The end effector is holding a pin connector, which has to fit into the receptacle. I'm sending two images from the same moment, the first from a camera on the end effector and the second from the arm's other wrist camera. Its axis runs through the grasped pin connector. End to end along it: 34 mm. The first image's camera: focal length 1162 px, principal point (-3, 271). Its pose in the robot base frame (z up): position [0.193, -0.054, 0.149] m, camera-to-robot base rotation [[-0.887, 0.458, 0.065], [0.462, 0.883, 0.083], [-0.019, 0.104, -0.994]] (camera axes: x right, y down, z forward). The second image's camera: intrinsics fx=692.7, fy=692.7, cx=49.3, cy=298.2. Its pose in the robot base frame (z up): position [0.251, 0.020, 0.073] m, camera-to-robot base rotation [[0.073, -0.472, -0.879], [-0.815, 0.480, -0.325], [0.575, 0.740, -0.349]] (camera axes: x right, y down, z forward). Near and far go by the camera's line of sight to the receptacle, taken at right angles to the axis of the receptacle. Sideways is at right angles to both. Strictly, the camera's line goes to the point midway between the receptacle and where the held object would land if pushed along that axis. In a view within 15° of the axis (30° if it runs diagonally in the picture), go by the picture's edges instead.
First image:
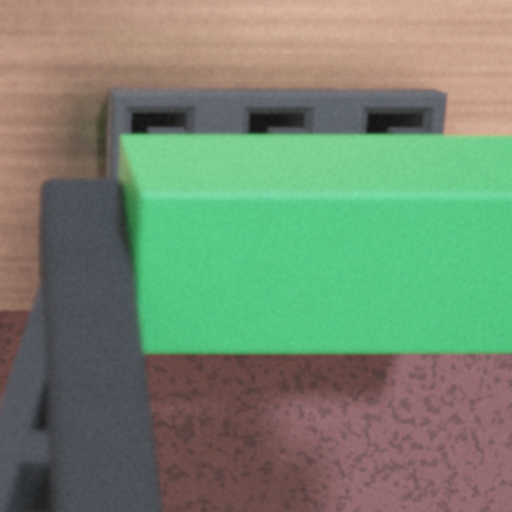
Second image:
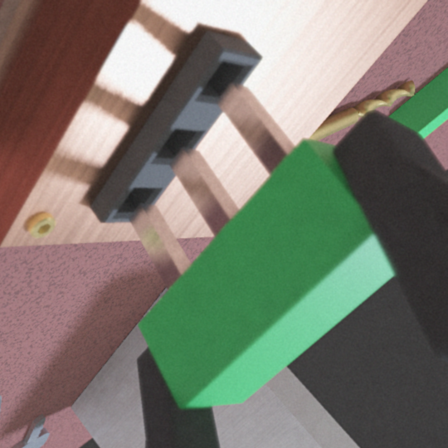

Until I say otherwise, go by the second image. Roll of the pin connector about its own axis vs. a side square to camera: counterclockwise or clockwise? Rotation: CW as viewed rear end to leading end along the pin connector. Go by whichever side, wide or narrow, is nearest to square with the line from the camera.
counterclockwise
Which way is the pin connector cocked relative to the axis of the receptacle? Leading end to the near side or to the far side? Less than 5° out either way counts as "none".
far side
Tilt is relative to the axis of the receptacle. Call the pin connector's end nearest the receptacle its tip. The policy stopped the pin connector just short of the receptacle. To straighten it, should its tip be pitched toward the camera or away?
Its tip should be pitched toward the camera.
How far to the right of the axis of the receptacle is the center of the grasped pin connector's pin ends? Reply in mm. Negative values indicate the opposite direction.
0
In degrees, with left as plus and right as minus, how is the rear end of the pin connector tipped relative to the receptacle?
+5°
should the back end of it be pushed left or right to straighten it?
right
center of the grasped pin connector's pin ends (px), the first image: (284, 145)
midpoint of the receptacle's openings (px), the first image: (277, 141)
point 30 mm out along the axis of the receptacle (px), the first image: (360, 199)
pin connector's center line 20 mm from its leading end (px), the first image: (337, 213)
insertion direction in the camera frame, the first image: [0.02, -0.26, 0.97]
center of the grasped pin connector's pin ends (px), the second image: (184, 157)
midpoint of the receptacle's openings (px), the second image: (177, 147)
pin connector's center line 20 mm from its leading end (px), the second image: (247, 253)
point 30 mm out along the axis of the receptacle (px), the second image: (297, 293)
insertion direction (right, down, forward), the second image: [-0.46, -0.76, 0.45]
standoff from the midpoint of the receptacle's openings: 2 mm
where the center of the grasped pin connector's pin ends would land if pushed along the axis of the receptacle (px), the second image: (176, 148)
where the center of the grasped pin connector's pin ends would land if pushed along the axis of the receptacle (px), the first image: (279, 142)
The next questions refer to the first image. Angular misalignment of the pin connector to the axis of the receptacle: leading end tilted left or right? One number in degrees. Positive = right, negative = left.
-1
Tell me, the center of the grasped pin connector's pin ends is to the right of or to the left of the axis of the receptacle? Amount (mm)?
0 mm
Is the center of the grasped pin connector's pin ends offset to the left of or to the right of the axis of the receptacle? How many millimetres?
0 mm
